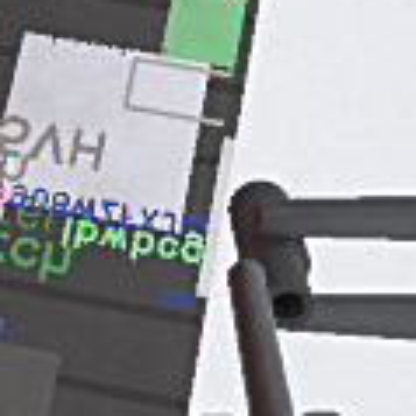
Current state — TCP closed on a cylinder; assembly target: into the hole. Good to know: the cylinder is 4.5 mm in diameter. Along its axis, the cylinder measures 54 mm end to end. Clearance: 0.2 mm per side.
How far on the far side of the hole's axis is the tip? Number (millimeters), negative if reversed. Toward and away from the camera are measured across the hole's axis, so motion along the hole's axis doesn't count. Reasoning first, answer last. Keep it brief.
Tip at [244, 274], hole at [287, 306]
Gap along the axis ≈ 30.1 mm
Pushed straight in, it lands at [225, 189]
Its miss has a component of 129.0 px nearer to the camera
Scale that way ≈ 6.21 px/mm
Offset = 129.0 / 6.21 = 20.8 mm
Final answer: -20.8
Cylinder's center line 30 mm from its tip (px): [268, 401]
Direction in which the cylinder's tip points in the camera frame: [0.12, -0.38, 0.92]
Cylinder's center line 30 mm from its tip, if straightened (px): [272, 395]
